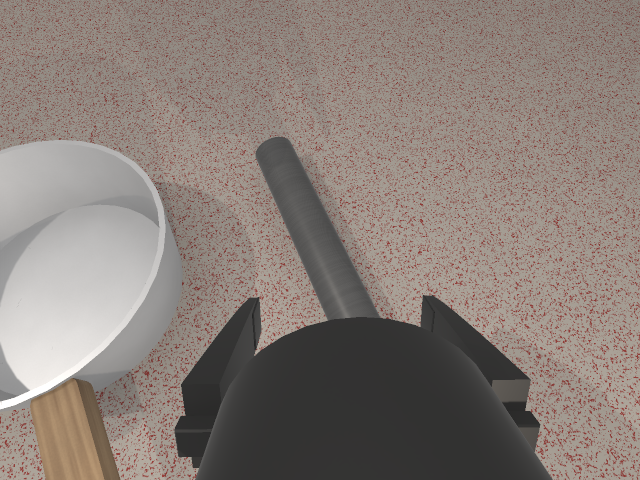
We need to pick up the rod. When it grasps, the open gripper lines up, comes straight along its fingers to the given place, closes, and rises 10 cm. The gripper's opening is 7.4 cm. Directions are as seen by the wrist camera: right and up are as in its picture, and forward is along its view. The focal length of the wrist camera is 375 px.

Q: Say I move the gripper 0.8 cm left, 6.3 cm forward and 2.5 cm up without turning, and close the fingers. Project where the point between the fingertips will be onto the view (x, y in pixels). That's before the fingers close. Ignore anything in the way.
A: (322, 253)

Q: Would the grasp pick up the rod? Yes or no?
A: No

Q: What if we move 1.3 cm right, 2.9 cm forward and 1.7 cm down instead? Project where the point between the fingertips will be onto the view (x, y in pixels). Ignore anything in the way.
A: (362, 334)

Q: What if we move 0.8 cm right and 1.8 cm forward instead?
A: (355, 305)

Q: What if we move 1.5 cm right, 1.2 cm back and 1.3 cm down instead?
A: (378, 349)

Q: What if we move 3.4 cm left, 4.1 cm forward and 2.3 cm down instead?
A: (276, 338)

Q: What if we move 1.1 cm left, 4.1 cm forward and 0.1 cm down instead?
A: (318, 301)

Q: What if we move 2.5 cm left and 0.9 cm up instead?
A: (285, 294)

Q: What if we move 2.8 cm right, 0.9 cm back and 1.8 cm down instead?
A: (406, 358)
